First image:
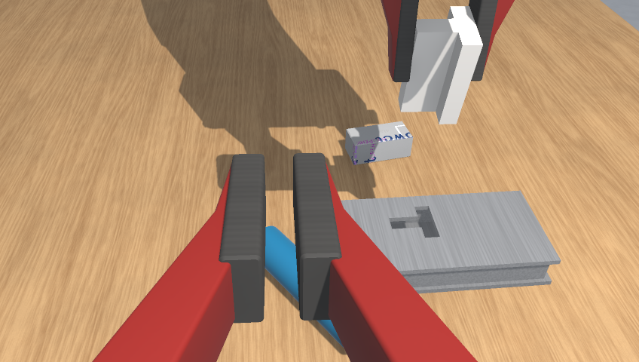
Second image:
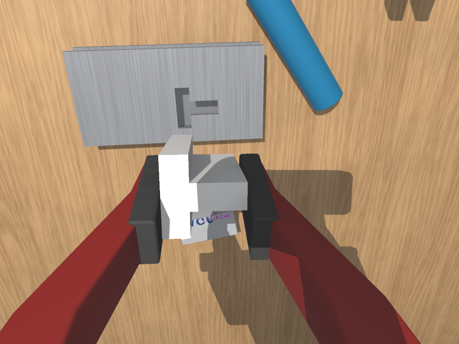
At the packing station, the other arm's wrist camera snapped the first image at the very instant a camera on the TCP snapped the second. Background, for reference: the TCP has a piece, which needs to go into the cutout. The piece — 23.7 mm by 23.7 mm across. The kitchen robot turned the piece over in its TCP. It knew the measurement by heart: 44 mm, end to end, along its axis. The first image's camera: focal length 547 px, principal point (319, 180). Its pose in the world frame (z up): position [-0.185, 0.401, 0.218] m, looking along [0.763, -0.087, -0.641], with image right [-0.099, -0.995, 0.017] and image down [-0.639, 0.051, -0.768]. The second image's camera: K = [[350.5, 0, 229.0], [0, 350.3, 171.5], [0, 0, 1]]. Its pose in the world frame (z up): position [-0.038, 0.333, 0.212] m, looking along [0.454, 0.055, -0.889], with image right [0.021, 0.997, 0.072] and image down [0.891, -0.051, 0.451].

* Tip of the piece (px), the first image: (425, 105)
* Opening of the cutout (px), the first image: (412, 222)
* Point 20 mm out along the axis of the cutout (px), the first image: (417, 194)
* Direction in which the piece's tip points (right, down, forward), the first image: [-0.03, 0.59, 0.81]
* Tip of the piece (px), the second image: (203, 164)
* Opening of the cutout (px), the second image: (197, 108)
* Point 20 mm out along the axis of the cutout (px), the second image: (196, 119)
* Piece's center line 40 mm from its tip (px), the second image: (204, 193)
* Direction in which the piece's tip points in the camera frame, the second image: [-0.08, -0.23, 0.97]
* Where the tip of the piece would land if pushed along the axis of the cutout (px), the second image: (202, 110)
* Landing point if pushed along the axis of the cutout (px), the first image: (406, 220)
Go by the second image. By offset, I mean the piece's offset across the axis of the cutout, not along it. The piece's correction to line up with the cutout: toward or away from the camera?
Toward
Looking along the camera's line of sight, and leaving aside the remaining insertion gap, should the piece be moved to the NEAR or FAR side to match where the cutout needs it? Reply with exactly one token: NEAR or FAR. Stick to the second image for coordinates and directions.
NEAR
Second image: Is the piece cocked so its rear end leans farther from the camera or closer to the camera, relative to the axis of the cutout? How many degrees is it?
Closer, 14 degrees
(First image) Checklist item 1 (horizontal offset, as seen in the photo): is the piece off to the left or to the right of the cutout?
Left
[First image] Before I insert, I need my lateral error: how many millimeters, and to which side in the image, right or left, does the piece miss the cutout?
3.3 mm, left
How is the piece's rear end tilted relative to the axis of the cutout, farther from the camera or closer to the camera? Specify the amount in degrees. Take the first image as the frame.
Closer, 13 degrees
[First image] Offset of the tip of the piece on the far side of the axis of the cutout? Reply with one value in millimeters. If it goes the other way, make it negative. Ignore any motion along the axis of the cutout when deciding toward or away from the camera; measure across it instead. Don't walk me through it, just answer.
0.3
